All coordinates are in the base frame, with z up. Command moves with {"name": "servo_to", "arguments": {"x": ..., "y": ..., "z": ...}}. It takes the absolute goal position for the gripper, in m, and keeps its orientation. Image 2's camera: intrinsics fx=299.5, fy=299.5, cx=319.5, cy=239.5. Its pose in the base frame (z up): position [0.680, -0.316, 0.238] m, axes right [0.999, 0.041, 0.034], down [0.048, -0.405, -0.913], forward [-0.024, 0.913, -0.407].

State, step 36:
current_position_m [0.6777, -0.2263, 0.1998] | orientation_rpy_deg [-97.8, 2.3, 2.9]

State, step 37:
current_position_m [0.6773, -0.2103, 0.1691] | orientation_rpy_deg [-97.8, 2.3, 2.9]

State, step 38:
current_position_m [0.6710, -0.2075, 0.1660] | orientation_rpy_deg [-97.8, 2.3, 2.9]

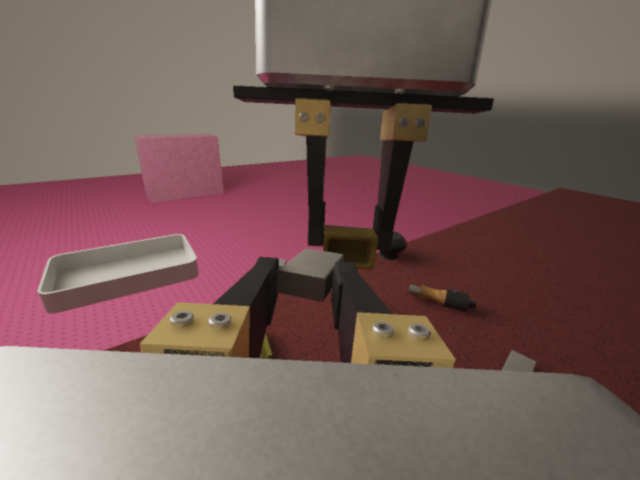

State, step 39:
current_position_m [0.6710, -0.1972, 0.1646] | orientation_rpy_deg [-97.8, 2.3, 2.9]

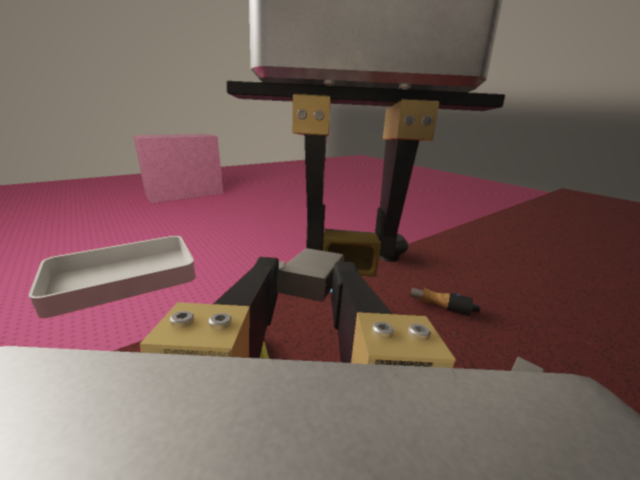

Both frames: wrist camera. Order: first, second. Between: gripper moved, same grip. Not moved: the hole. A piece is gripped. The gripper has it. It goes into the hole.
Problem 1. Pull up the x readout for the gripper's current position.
0.6710
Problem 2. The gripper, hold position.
{"name": "servo_to", "arguments": {"x": 0.6710, "y": -0.1972, "z": 0.1646}}
